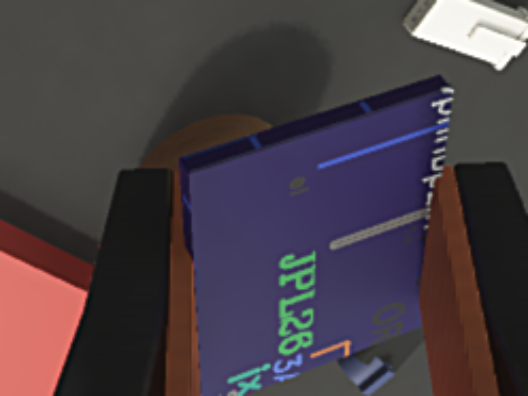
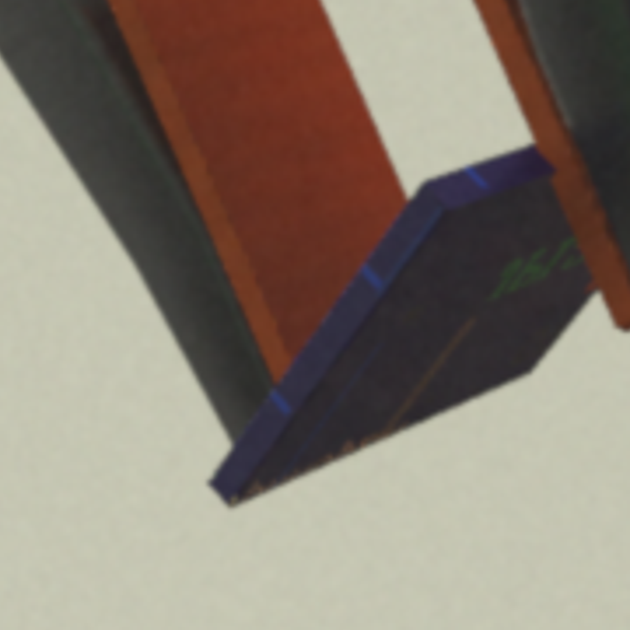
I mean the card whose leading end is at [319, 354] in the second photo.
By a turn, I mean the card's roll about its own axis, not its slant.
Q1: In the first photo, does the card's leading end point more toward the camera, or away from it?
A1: toward

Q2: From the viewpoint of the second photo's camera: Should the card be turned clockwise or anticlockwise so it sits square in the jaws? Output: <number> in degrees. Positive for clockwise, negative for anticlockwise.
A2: 24
